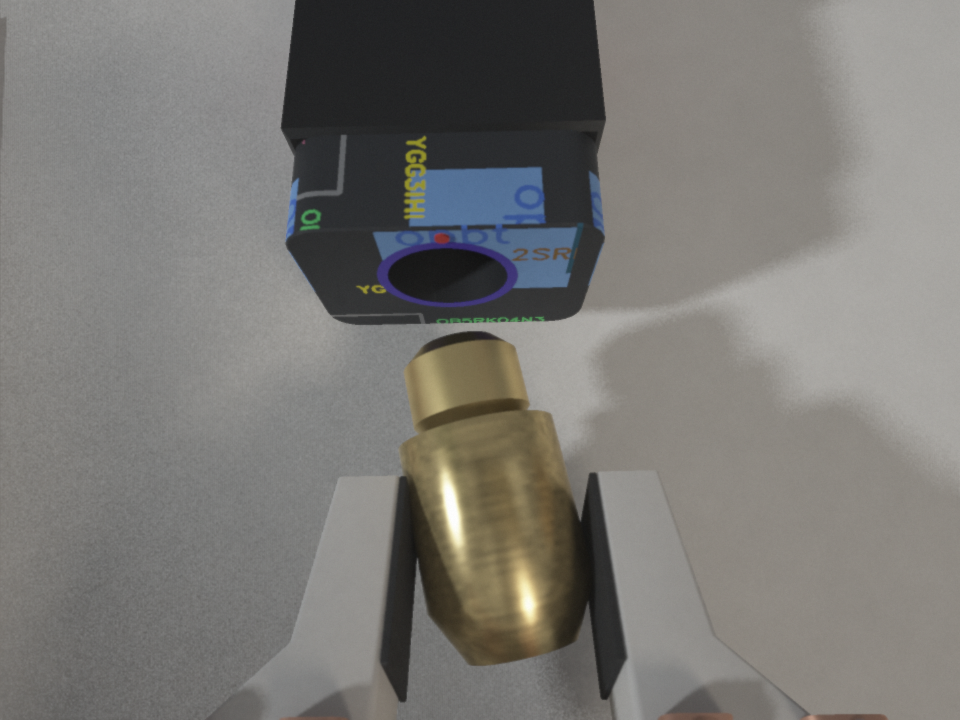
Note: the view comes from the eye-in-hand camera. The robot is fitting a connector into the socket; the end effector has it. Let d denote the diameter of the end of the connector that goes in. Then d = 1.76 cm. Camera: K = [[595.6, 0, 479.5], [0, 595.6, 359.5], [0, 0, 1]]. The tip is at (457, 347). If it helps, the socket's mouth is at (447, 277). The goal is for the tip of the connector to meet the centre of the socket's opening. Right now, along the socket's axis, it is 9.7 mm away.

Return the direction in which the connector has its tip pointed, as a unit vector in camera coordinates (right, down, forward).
[-0.21, -0.93, 0.31]

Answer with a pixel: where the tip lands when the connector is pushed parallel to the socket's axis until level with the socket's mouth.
(456, 290)

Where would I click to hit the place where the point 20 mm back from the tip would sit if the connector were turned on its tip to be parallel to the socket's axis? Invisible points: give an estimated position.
(457, 478)

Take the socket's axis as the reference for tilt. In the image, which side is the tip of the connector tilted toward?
Left

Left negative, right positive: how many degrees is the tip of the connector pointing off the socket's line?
-11°

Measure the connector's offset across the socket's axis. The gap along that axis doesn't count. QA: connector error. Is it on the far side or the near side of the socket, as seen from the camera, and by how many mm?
Far side, 4.4 mm

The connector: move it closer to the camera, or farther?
Closer

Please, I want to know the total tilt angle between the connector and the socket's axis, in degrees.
11
